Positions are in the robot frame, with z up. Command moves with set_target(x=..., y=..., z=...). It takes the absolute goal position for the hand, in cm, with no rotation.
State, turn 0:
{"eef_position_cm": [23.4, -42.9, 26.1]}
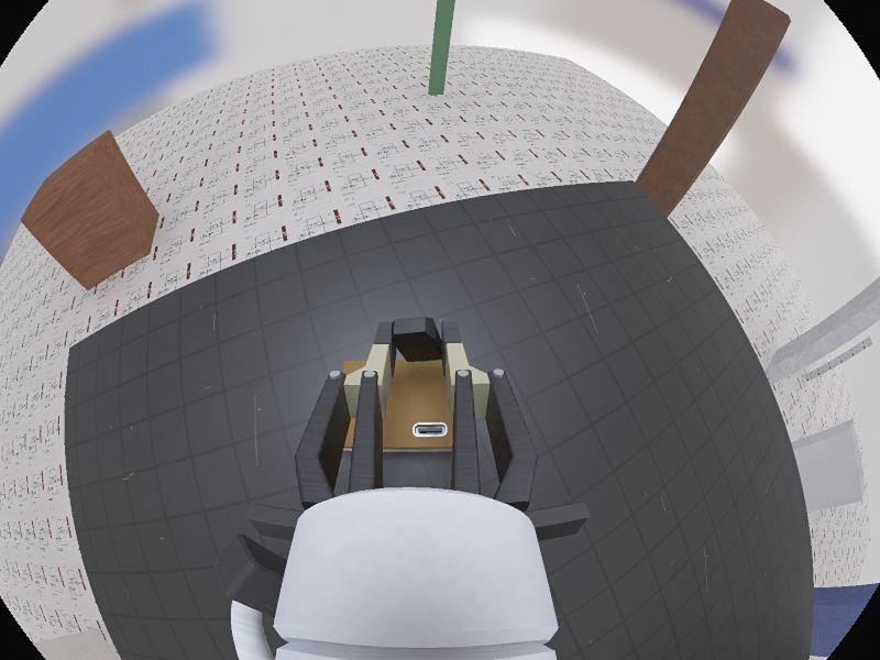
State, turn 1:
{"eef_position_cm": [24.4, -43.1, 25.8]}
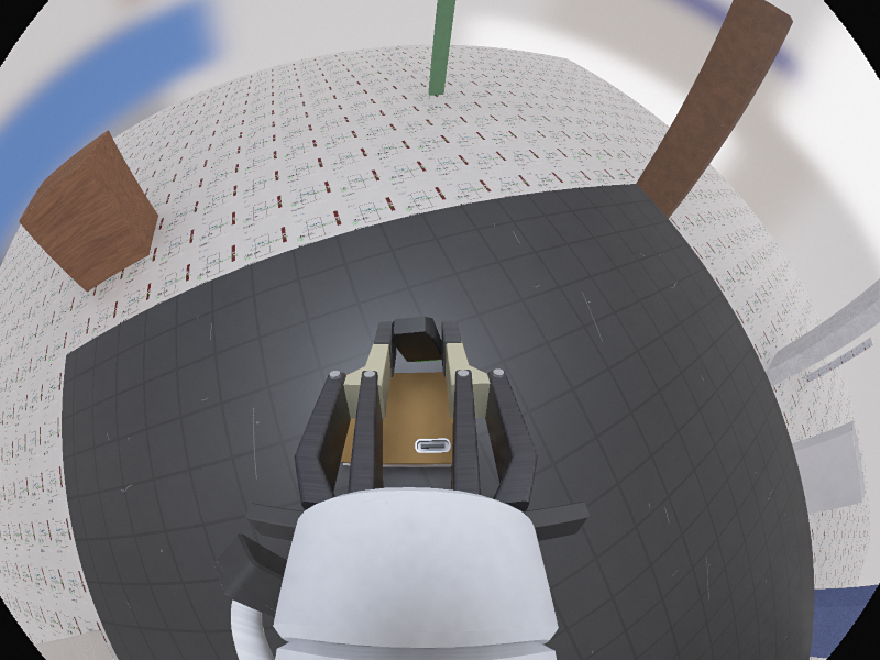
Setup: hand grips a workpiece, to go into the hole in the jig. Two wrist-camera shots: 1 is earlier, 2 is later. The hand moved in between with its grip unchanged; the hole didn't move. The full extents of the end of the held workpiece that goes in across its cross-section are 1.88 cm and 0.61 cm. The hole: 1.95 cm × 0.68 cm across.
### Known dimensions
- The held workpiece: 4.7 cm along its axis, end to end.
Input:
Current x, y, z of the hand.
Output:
[24.4, -43.1, 25.8]
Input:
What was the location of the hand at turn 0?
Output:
[23.4, -42.9, 26.1]
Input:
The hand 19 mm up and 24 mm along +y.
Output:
set_target(x=24.4, y=-40.7, z=27.7)
